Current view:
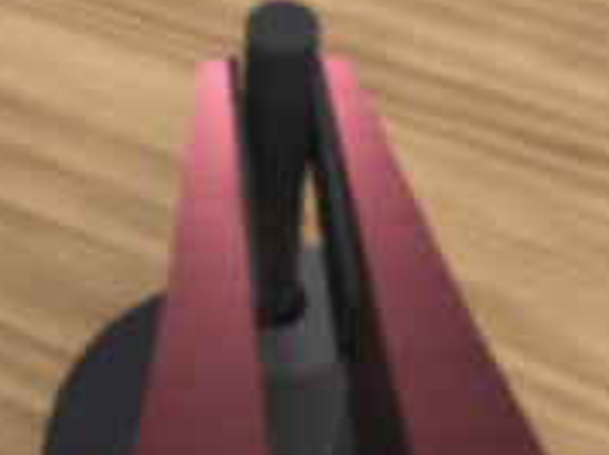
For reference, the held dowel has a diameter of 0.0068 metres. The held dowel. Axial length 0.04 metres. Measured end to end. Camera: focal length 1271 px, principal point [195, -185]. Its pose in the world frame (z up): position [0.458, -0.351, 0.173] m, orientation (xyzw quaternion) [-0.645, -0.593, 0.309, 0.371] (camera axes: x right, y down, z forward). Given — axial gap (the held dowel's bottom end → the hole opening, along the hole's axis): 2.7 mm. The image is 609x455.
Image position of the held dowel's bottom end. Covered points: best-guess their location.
[265, 290]
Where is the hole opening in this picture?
[273, 299]
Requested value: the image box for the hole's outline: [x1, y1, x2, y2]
[239, 270, 308, 329]
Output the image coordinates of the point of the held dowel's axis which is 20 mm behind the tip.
[273, 169]
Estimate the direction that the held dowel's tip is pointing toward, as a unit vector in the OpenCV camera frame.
[-0.01, 0.82, 0.58]
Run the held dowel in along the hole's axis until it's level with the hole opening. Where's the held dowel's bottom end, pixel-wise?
[263, 306]
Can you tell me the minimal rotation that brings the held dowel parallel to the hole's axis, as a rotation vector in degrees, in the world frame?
[-2, -3, 0]
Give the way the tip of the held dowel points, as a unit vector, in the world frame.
[-0.05, 0.04, -1.00]
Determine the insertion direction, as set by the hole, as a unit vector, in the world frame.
[0.00, 0.00, -1.00]
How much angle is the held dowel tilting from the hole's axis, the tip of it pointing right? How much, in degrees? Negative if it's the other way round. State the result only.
1
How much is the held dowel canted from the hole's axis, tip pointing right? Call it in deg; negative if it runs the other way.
1
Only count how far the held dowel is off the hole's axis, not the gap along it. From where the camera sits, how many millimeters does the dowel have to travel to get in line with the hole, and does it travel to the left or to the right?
1.0 mm, to the right
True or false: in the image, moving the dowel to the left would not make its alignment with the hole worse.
False
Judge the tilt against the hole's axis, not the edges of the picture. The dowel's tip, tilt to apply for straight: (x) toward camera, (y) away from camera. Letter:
x
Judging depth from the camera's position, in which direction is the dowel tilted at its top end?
Toward the camera's position
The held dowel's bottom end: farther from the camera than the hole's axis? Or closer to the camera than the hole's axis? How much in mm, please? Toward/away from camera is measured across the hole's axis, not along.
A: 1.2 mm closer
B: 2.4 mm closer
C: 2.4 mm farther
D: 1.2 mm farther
A
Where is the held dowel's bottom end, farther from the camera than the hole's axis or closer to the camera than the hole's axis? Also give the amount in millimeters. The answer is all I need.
1.2 mm closer
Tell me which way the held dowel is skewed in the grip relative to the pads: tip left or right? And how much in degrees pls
1 degree right
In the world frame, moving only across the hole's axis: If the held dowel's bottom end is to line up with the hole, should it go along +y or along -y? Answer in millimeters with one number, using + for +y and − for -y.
1.3
